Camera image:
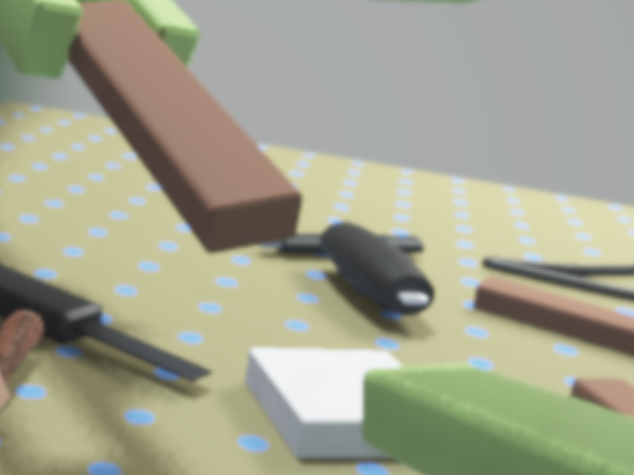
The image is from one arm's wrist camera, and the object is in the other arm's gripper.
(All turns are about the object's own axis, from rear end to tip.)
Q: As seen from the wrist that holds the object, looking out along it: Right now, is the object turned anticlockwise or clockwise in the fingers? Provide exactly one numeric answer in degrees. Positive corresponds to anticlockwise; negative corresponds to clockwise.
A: -16

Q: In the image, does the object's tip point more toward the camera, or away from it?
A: toward
